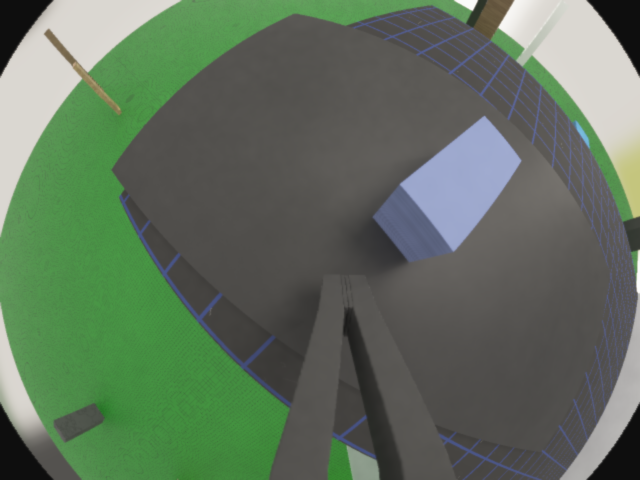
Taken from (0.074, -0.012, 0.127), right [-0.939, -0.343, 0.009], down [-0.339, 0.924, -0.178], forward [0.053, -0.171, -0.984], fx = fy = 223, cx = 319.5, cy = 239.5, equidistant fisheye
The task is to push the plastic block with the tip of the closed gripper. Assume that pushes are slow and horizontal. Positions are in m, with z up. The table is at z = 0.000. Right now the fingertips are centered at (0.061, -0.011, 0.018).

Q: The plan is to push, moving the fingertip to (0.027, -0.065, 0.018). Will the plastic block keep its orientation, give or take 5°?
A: Yes
